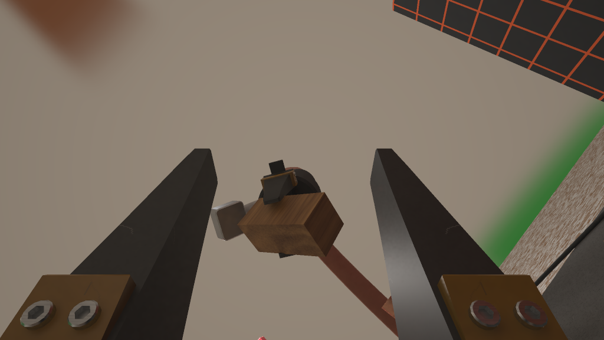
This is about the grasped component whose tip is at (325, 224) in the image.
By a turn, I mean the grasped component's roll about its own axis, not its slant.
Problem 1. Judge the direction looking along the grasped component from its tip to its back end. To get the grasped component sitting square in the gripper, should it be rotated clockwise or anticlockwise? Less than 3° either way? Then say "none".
clockwise
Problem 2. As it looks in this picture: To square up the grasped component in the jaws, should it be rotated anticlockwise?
no
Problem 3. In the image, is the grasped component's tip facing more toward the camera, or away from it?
toward
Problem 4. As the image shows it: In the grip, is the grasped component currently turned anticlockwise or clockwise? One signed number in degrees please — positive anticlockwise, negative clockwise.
+23
